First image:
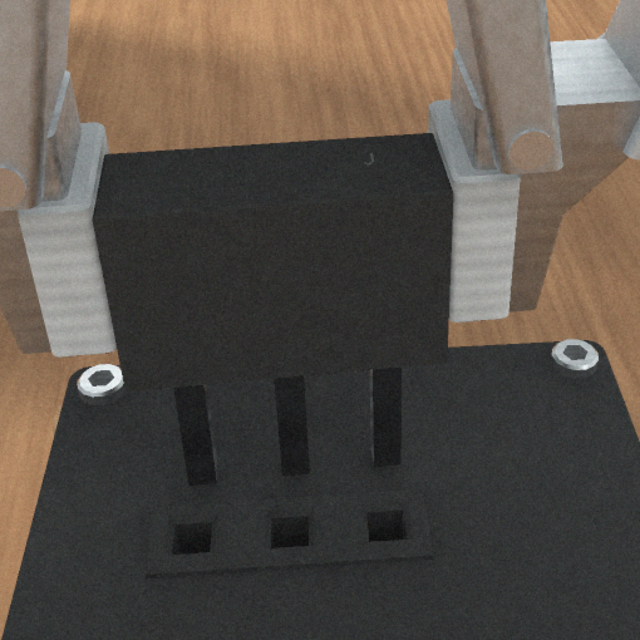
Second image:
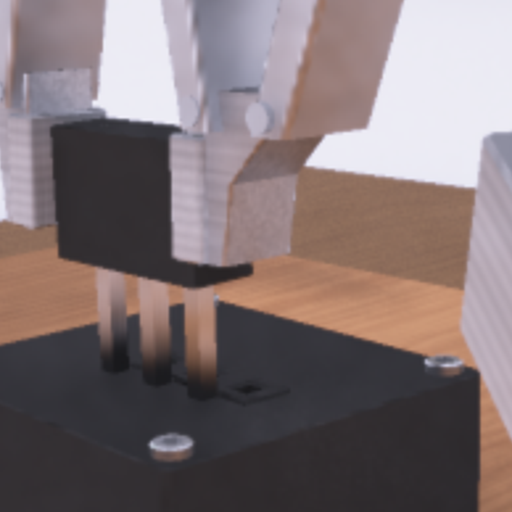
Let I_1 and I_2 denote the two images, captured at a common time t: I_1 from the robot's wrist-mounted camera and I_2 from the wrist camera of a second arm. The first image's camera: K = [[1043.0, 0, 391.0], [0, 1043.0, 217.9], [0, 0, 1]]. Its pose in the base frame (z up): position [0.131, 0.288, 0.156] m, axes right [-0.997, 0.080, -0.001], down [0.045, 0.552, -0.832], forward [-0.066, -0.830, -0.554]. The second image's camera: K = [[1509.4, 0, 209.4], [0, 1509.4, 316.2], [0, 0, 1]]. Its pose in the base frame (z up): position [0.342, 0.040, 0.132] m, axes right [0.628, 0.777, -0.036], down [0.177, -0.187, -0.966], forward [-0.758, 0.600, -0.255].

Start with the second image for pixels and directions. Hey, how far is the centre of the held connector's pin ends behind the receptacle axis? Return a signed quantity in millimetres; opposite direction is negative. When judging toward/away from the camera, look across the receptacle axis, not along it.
-6
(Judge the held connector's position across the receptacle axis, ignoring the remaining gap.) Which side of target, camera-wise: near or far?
Near.
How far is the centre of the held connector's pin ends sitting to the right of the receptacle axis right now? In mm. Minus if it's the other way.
-9
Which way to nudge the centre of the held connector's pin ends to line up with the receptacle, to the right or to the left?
right
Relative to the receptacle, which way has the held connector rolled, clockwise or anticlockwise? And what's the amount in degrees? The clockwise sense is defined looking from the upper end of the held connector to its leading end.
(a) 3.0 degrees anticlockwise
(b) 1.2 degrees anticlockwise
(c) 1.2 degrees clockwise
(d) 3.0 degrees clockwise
a
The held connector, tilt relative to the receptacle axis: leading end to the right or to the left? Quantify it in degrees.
0.0 degrees
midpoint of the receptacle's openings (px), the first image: [289, 528]
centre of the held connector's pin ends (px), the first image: [295, 464]
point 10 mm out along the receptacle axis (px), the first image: [284, 471]
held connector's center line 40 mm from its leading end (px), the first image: [276, 210]
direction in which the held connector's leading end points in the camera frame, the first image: [0.00, 0.83, 0.55]
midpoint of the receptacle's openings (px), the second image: [205, 372]
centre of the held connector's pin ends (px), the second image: [157, 383]
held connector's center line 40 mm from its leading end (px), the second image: [147, 158]
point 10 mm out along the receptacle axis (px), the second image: [203, 319]
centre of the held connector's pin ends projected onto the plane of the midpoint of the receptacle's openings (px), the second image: [157, 383]
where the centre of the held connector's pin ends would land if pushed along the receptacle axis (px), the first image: [295, 465]
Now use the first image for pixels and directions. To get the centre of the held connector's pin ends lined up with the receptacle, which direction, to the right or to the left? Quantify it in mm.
left, 1 mm
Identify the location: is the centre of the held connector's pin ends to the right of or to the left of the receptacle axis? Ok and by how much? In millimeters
right, 1 mm
